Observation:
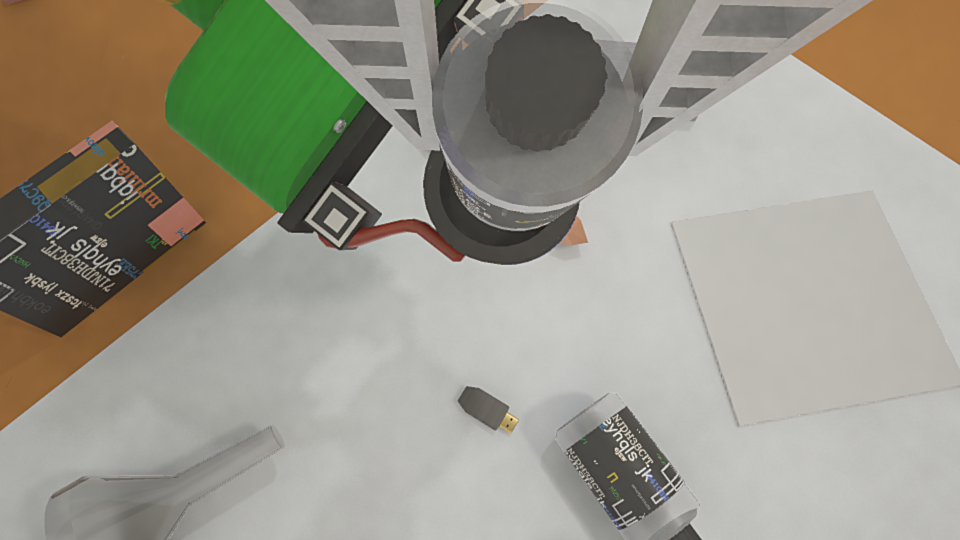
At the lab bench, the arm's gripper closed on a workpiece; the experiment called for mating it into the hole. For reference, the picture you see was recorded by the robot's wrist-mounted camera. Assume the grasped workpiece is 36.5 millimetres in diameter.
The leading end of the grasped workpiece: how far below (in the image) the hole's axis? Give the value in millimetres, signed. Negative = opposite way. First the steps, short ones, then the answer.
Leading end at (516, 163), hole at (500, 184)
Gap along the axis ≈ 30.6 mm
Pushed straight in, it lands at (525, 181)
Its miss has a component of 2.1 px up in the image
Scale that way ≈ 3.11 px/mm
Offset = 2.1 / 3.11 = 0.7 mm
Final answer: -0.7
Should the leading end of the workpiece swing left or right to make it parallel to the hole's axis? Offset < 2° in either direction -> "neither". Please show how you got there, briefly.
Leading end at (516, 163)
50 mm back along its center line: (532, 115)
If it were straight, that would be at (492, 115)
The difference has a component of 40.1 px right
At about 5.29 px/mm, that's 40.1 / 5.29 = 7.6 mm
Its rear end leans asin(7.6 / 50) = 9° that way, so its leading end points left
Final answer: Right
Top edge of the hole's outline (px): (500, 121)
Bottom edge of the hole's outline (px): (500, 246)
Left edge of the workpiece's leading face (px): (456, 164)
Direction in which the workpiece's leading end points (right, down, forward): [0.01, 0.02, 1.00]
